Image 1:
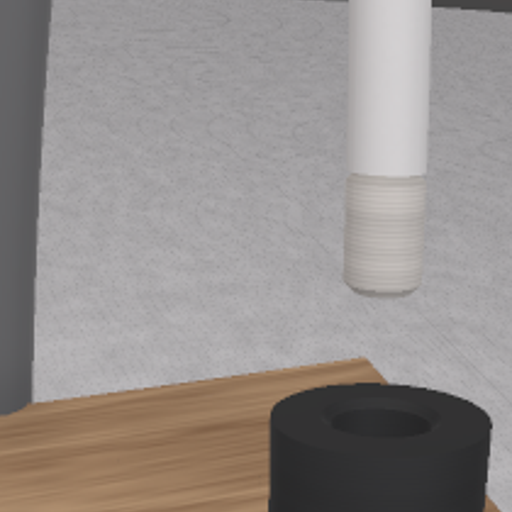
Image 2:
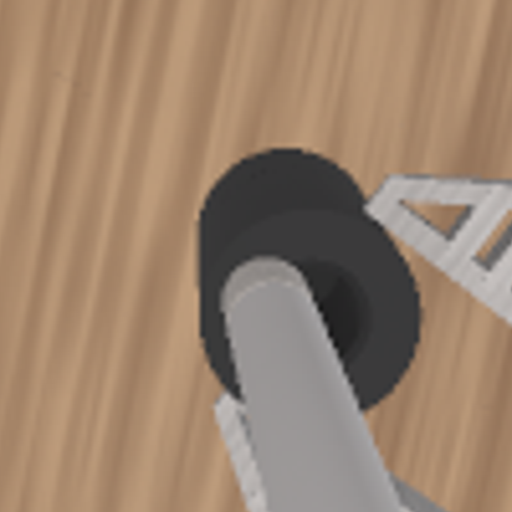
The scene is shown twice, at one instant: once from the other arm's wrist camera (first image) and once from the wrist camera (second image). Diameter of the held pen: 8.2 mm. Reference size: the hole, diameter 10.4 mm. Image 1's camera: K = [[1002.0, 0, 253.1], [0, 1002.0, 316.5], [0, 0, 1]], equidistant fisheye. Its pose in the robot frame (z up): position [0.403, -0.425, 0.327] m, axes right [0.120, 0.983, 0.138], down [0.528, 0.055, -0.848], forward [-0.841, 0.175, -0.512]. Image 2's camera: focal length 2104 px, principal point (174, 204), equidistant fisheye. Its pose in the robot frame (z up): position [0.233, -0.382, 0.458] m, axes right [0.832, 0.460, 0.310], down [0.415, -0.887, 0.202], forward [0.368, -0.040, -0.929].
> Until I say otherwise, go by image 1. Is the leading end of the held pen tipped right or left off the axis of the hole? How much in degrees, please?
0°

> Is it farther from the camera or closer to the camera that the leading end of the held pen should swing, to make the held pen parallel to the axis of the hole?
closer

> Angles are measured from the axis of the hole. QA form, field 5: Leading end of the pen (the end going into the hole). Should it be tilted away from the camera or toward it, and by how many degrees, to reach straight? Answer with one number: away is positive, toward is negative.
-2°

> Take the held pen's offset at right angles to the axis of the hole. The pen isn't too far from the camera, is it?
Yes, it is.

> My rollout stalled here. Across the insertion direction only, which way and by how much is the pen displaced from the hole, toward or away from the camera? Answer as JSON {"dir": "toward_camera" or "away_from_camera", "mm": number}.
{"dir": "away_from_camera", "mm": 7}

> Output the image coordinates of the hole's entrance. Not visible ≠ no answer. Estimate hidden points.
(381, 416)

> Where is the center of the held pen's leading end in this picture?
(382, 290)

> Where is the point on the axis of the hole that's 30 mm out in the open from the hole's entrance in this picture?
(392, 114)

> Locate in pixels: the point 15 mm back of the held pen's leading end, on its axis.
(387, 146)

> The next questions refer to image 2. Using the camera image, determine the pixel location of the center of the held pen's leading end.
(265, 298)

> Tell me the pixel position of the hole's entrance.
(310, 319)

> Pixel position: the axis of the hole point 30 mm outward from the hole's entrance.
(331, 385)

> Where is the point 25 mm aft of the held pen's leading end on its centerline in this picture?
(285, 360)

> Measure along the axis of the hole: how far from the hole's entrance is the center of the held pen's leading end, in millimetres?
11 mm

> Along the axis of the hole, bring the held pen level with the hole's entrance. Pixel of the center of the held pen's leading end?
(261, 277)

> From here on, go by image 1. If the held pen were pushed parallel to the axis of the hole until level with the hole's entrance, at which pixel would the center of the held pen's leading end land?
(377, 396)
